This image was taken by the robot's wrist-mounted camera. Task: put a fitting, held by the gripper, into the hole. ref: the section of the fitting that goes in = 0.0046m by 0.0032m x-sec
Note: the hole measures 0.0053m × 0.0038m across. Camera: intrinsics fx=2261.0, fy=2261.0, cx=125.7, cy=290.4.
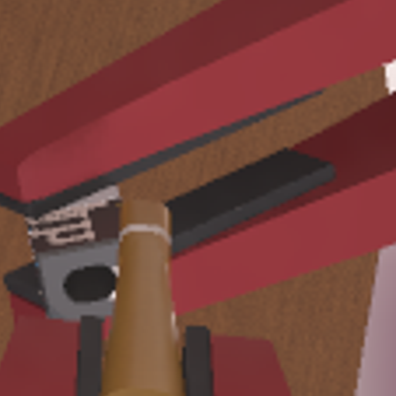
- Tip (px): [144, 215]
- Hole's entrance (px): [90, 284]
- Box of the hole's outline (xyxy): [63, 264, 117, 303]
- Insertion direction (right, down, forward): [-0.12, -0.41, 0.90]
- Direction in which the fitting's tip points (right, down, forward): [0.01, -0.43, 0.90]
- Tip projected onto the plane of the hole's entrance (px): [136, 191]
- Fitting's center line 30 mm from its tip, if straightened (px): [192, 356]
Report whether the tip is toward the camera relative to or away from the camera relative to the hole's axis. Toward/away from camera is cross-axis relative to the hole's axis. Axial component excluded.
Toward
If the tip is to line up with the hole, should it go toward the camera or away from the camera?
Away
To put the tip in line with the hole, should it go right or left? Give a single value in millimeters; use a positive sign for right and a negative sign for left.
-6.8
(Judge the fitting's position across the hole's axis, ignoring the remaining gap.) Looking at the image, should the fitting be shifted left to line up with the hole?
Yes
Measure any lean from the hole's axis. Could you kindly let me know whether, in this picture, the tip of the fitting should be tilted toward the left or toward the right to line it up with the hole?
The tip should be tilted toward the left.
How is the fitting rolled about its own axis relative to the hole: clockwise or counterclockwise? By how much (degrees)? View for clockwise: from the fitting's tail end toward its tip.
Clockwise, 15°
